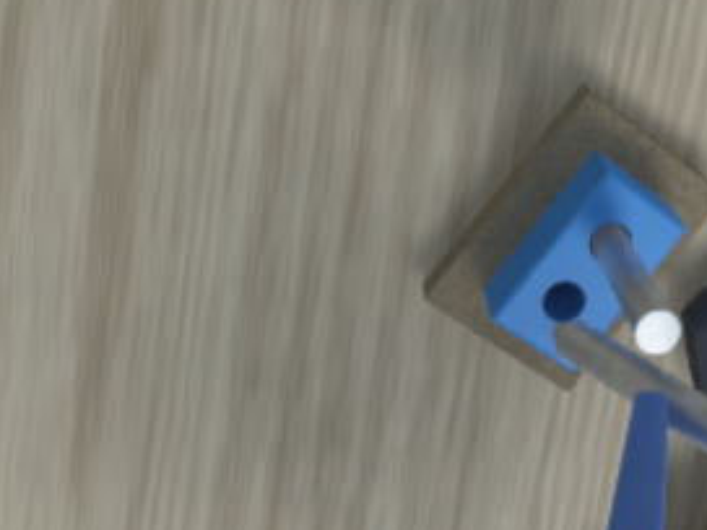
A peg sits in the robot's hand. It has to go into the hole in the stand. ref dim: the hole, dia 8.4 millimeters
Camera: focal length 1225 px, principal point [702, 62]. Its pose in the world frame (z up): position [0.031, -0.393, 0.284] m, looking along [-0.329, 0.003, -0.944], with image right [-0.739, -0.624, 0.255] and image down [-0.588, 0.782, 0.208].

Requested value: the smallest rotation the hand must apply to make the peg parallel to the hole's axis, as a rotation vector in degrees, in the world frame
[-15, 27, 0]
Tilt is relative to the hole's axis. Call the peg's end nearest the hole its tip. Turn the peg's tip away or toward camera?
away
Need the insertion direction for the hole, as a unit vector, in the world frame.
[0.00, 0.00, -1.00]
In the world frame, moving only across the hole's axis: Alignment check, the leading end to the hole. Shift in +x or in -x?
-x
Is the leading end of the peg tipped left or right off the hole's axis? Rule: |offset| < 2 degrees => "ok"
Left
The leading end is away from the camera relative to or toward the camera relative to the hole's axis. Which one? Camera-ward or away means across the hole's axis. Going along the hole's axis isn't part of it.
Toward
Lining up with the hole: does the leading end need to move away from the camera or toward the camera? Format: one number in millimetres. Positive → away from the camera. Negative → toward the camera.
3.3
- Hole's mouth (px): [564, 301]
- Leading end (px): [557, 329]
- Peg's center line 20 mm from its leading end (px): [632, 376]
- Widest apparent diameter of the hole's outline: 44 px
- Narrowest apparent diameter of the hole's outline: 40 px
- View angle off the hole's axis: 25 degrees
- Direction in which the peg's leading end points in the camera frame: [-0.71, -0.25, 0.66]
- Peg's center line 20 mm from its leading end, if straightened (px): [574, 380]
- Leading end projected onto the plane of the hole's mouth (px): [544, 292]
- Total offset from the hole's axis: 4.4 mm
